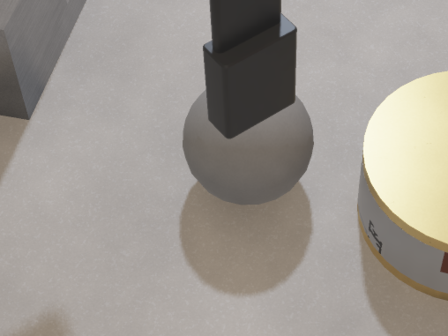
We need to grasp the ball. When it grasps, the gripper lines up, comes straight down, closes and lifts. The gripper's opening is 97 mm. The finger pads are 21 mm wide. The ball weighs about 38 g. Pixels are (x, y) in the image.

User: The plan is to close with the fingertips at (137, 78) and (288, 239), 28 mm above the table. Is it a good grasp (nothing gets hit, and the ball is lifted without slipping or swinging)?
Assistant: Yes
